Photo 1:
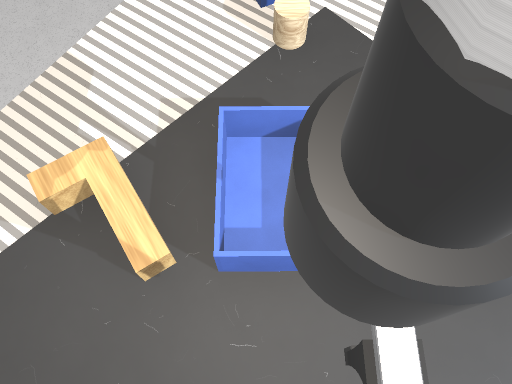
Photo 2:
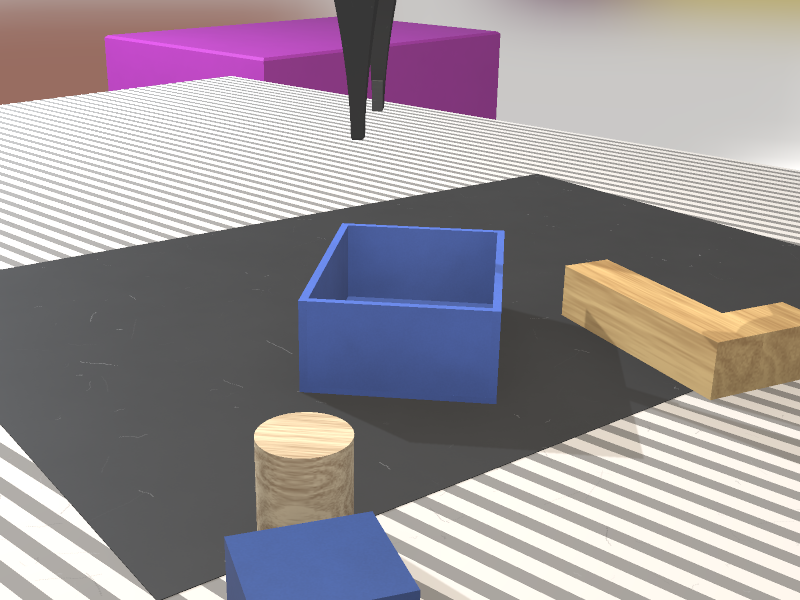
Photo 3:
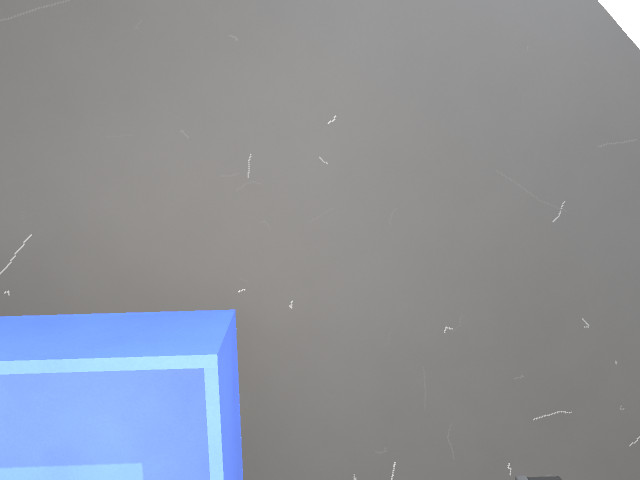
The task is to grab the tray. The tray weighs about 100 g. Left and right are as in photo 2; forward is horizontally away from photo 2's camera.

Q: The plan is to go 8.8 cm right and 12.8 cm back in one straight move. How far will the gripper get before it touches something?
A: All the way
